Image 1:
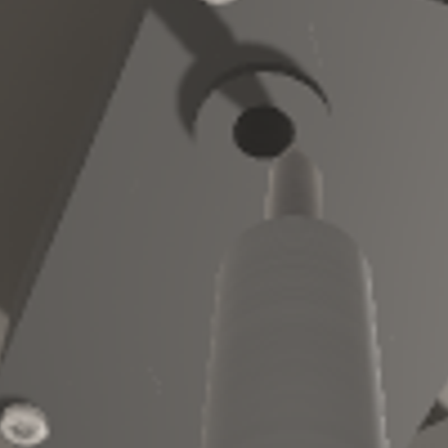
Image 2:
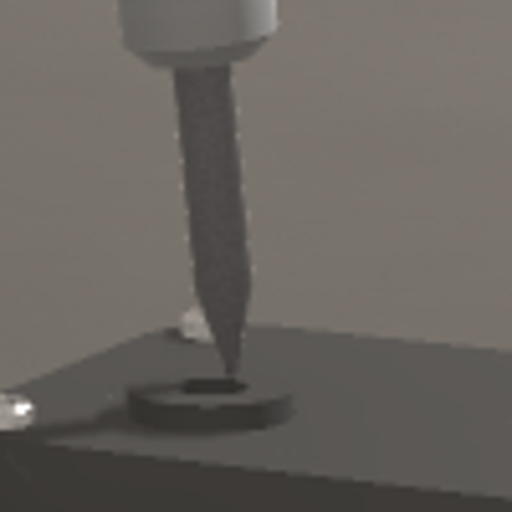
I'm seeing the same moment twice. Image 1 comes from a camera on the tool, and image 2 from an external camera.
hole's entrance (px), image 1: [263, 132]
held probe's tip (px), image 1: [293, 146]
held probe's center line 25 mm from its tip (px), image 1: [294, 254]
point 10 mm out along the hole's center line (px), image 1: [263, 180]
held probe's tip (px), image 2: [232, 376]
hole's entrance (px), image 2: [210, 386]
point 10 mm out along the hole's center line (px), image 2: [210, 273]
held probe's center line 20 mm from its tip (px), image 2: [210, 152]
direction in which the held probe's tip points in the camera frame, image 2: [0.12, 0.93, 0.36]
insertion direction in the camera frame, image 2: [0.01, 0.93, 0.36]
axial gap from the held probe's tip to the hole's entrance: 0.2 mm
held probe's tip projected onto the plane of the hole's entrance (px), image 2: [232, 378]
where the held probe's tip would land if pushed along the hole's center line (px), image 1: [293, 145]
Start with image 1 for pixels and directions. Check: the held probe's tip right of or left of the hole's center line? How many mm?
3.3 mm right
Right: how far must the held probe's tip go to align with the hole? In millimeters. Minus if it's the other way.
-3.3
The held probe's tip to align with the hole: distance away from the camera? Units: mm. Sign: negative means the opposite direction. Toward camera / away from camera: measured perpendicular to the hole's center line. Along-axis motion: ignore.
-1.7
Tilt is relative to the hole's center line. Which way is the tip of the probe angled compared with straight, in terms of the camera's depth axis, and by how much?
Away from the camera, 6°
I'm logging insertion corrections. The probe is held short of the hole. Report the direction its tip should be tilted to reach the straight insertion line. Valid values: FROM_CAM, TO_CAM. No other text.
TO_CAM
